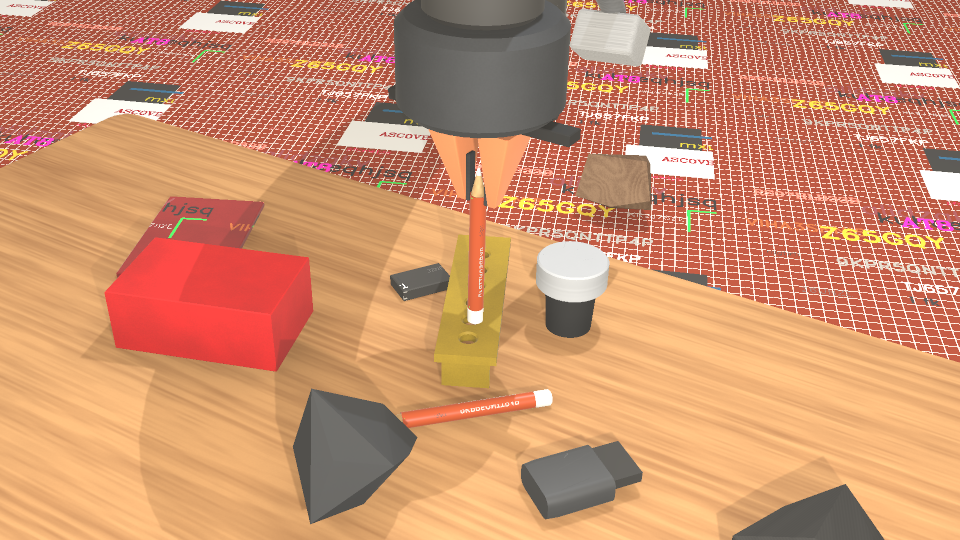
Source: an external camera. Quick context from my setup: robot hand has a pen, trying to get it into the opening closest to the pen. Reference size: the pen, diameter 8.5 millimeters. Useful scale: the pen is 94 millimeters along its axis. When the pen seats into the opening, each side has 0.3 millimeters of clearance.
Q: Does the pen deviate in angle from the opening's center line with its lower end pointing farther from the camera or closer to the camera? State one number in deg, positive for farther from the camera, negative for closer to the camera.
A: +1
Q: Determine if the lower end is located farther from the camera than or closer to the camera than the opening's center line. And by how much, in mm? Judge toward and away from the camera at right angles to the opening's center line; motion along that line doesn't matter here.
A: 4 mm closer
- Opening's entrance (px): (471, 319)
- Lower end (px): (475, 320)
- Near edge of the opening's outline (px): (471, 324)
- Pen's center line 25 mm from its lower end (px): (476, 282)
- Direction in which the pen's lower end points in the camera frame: [-0.02, 0.83, 0.56]
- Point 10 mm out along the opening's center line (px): (471, 304)
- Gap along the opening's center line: 2 mm
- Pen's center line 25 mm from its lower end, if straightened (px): (475, 282)
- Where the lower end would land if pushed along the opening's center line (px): (475, 323)
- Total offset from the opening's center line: 5 mm
